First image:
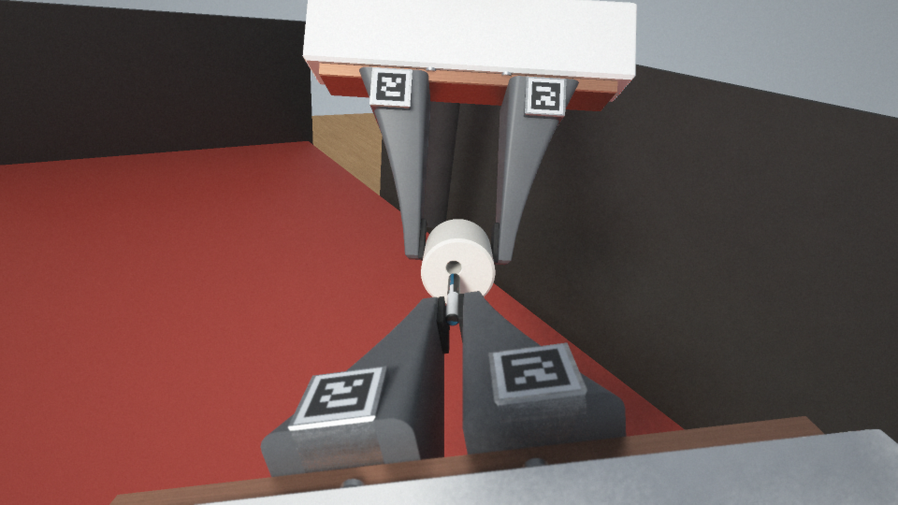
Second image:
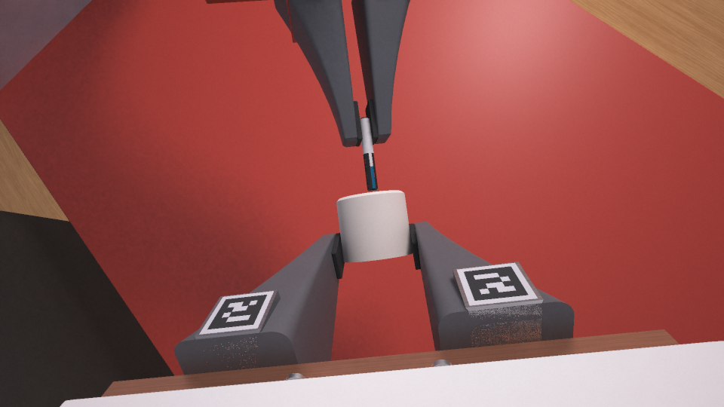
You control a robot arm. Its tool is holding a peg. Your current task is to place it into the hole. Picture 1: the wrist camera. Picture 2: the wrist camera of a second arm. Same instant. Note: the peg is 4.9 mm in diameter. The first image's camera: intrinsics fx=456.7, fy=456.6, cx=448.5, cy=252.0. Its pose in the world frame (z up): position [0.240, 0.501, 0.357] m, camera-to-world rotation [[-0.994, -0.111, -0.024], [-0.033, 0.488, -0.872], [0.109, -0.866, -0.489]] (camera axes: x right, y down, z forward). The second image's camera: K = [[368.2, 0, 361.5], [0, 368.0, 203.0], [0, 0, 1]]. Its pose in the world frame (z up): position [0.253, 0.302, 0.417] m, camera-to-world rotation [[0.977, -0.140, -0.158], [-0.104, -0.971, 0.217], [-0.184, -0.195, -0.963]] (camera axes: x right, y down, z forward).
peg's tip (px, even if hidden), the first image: (454, 278)
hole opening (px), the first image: (453, 268)
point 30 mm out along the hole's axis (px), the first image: (453, 302)
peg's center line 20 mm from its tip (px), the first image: (453, 301)
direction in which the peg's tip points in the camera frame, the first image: [0.03, -0.38, 0.93]
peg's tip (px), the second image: (372, 190)
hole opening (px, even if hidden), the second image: (373, 194)
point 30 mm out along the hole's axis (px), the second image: (364, 128)
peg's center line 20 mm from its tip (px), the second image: (367, 147)
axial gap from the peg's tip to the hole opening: 2.1 mm
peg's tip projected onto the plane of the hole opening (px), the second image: (373, 195)
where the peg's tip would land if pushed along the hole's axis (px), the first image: (454, 275)
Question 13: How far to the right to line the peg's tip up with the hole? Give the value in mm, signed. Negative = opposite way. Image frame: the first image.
-0.3
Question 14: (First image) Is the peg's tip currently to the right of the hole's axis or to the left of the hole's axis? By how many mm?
0.3 mm right
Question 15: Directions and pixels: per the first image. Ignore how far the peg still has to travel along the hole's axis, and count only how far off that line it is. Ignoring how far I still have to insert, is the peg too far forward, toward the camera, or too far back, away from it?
It's too far back.
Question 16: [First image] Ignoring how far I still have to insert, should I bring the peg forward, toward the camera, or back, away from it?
I should bring it forward.
